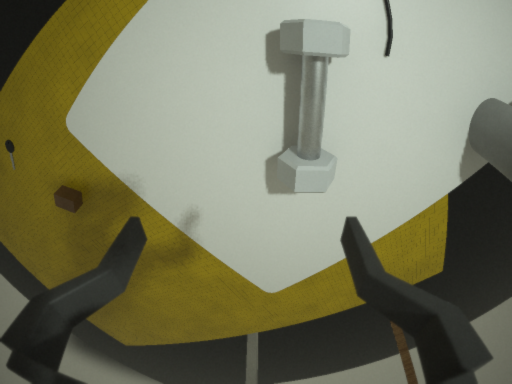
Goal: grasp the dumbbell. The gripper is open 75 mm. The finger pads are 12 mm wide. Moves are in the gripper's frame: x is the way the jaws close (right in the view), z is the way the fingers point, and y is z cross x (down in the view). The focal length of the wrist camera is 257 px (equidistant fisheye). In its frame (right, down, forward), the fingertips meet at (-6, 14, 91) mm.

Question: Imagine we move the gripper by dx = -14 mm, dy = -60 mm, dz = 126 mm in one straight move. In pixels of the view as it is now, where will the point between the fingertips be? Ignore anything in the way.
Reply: (230, 44)

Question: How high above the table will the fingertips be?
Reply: 67 mm

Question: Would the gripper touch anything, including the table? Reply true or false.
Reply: false

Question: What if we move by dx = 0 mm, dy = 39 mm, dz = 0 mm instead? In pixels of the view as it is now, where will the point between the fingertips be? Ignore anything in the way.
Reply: (245, 292)

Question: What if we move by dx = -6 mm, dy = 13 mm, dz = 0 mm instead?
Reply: (227, 255)

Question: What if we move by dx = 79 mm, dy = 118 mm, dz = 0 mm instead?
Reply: (358, 344)

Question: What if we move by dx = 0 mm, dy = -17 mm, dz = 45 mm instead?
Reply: (244, 137)
